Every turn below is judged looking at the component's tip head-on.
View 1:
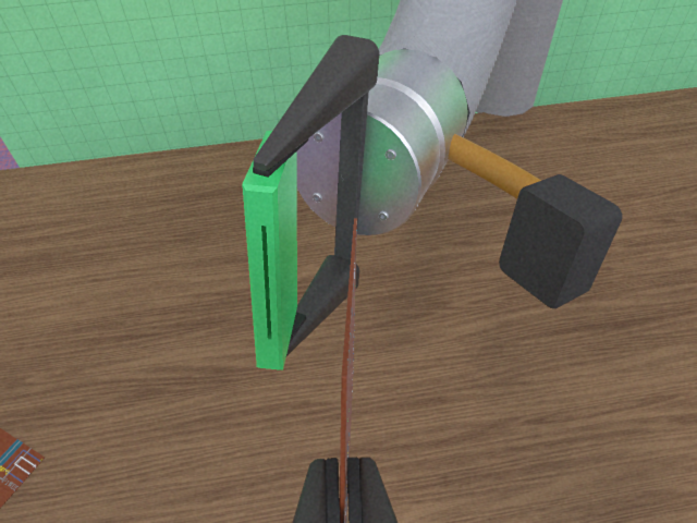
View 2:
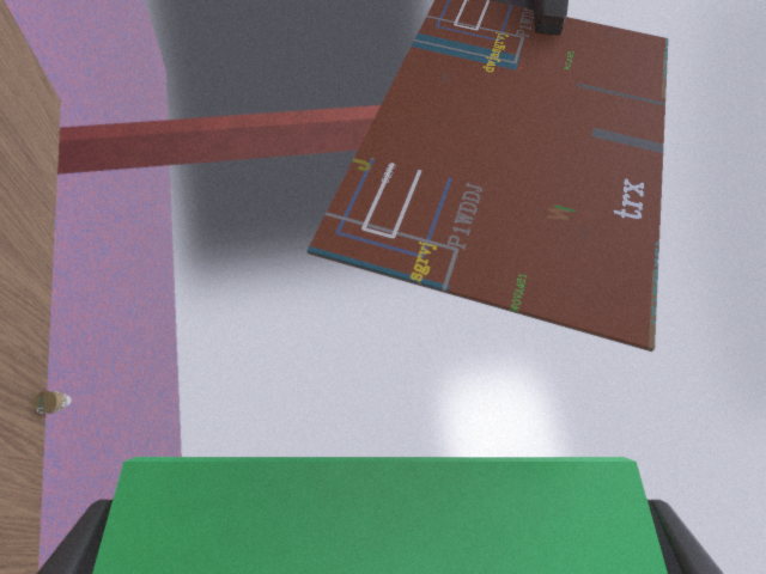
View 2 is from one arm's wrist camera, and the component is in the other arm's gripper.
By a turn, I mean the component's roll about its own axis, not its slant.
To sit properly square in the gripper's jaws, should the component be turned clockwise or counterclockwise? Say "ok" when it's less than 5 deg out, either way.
ok
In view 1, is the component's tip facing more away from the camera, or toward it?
Away
